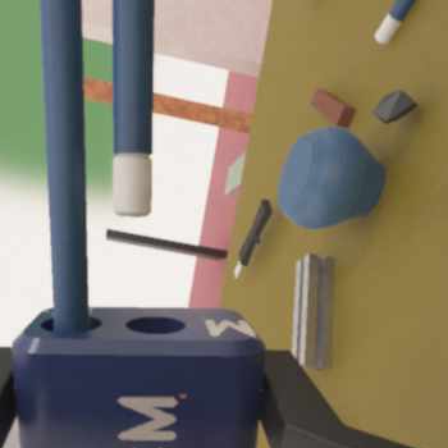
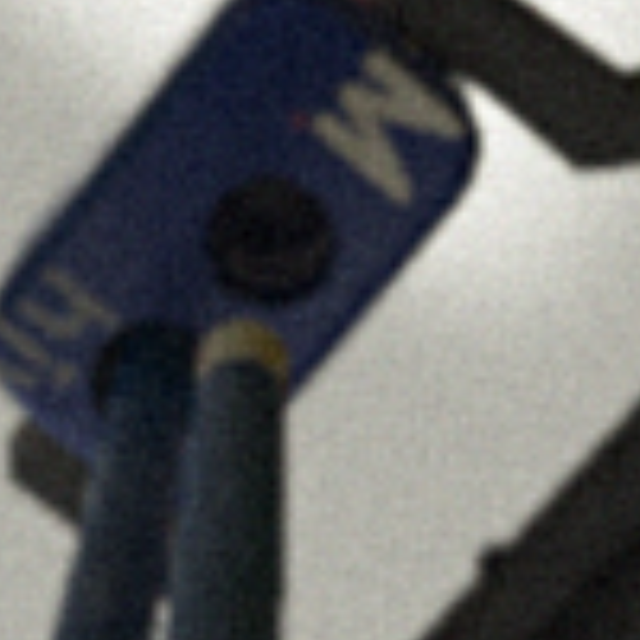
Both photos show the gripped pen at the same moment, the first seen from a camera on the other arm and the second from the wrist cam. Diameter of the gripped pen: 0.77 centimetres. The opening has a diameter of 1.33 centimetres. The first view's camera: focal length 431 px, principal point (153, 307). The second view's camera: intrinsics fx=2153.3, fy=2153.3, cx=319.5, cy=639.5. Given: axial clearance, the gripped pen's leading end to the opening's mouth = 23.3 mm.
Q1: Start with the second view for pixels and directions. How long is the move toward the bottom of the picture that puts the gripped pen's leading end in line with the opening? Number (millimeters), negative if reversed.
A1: -4.8

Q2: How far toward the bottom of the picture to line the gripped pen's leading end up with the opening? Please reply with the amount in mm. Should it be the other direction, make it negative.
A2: -4.8
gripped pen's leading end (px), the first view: (132, 216)
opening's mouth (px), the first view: (155, 324)
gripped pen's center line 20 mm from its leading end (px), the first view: (133, 109)
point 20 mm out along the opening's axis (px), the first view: (157, 232)
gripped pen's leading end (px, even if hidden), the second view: (244, 359)
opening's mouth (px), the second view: (270, 244)
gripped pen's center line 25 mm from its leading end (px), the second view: (238, 450)
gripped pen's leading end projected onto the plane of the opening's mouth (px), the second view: (249, 292)
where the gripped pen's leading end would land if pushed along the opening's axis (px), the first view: (132, 326)
